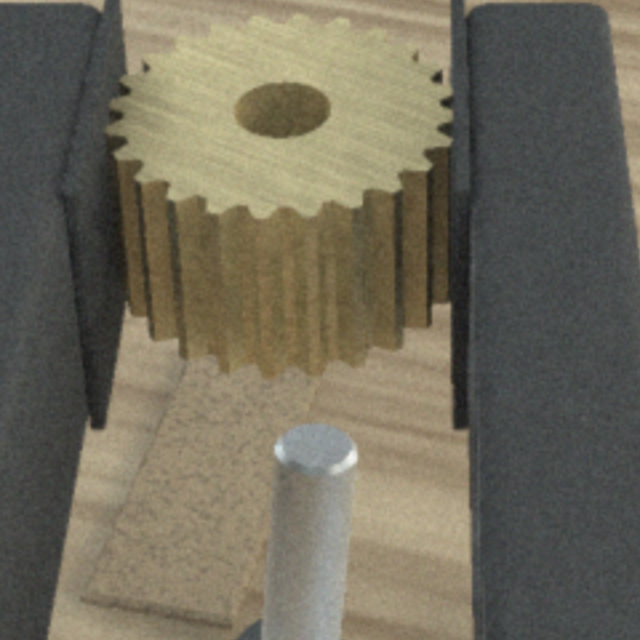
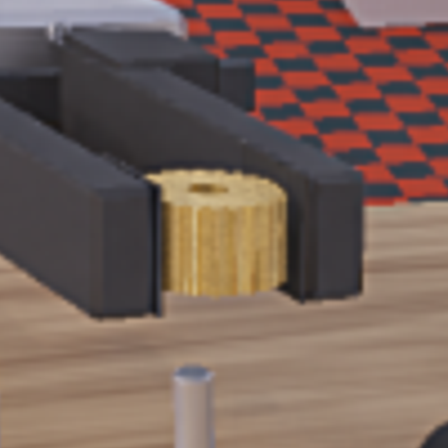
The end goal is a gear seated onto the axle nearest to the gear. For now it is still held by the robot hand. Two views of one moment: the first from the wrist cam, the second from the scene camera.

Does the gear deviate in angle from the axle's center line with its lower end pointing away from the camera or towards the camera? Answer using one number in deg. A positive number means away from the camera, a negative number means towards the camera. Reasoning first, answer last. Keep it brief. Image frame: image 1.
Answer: Lower end at [289, 265]
10 mm back along its center line: [284, 164]
If it were straight, that would be at [297, 157]
The difference has a component of 7.4 px towards the camera
At about 6.57 px/mm, that's 7.4 / 6.57 = 1.1 mm
Its back end leans asin(1.1 / 10) = 6° that way, so its lower end points away from the camera
Answer: 6
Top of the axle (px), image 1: [316, 444]
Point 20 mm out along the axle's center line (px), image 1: [333, 242]
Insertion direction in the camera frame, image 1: [-0.09, 0.88, 0.47]
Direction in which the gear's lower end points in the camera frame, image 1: [0.00, 0.82, 0.57]
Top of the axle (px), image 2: [192, 372]
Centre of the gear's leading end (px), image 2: [207, 275]
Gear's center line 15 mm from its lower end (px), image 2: [208, 190]
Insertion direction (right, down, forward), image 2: [-0.06, 0.84, 0.53]
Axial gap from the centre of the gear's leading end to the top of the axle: 17.6 mm
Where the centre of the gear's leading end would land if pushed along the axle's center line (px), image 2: [209, 368]
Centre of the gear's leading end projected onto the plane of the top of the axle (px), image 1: [276, 442]

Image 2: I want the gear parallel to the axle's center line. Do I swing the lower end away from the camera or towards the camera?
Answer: Away

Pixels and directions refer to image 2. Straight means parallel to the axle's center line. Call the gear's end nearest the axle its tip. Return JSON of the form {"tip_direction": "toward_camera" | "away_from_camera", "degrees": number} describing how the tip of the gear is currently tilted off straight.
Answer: {"tip_direction": "toward_camera", "degrees": 8}
